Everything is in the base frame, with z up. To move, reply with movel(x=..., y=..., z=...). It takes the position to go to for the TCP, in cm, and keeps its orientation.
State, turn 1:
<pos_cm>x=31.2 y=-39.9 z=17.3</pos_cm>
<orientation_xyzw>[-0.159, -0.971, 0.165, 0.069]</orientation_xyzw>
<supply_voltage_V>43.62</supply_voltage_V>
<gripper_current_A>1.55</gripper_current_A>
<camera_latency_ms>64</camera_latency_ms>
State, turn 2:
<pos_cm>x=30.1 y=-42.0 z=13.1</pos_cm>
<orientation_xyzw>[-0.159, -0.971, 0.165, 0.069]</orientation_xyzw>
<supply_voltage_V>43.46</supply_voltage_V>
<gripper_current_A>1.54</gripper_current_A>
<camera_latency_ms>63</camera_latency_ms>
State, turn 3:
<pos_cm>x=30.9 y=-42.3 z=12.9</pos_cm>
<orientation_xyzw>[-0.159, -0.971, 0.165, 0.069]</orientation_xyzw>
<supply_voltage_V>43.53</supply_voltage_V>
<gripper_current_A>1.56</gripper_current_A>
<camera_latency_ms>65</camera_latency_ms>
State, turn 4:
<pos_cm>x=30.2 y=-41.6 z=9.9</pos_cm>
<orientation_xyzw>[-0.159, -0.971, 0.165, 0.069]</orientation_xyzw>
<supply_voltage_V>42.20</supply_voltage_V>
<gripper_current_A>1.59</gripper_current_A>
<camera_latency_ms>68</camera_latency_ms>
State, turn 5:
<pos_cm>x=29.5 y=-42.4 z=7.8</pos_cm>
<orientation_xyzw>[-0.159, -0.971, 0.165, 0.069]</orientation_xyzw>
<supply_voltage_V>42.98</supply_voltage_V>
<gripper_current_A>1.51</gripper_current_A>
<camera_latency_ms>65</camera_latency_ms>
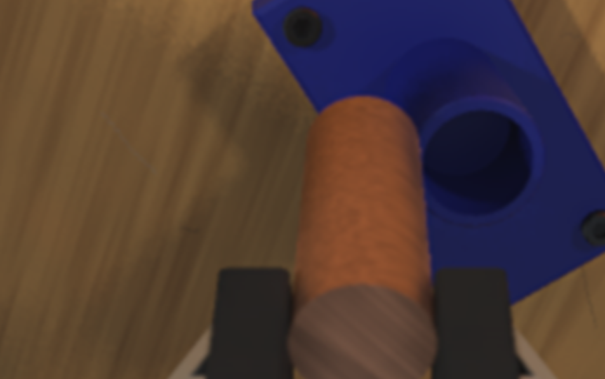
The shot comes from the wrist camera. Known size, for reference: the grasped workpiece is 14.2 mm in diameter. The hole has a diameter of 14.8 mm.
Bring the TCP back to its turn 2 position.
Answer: movel(x=30.1, y=-42.0, z=13.1)
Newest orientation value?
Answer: [-0.159, -0.971, 0.165, 0.069]
